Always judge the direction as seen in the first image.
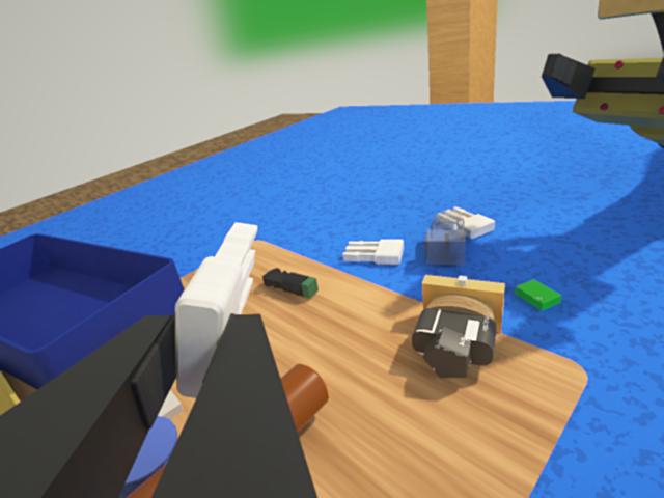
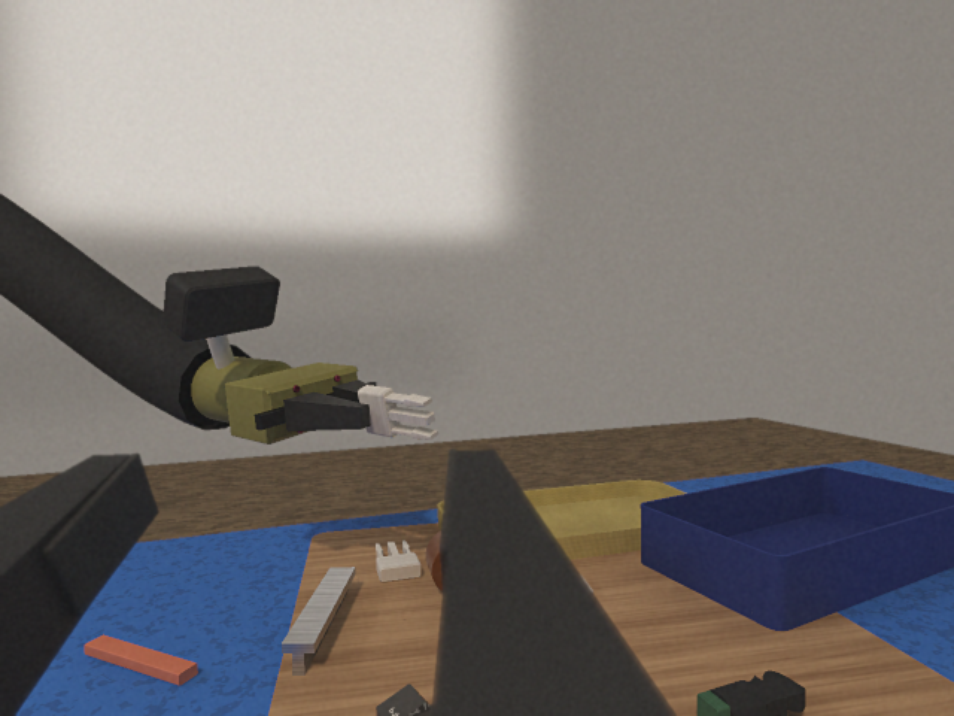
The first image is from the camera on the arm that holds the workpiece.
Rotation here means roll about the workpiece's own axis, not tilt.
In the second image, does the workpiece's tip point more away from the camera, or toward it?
toward
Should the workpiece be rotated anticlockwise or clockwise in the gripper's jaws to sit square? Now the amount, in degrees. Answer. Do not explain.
anticlockwise, 11 degrees
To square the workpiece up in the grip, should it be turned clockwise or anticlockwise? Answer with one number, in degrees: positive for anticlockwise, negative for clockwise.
11
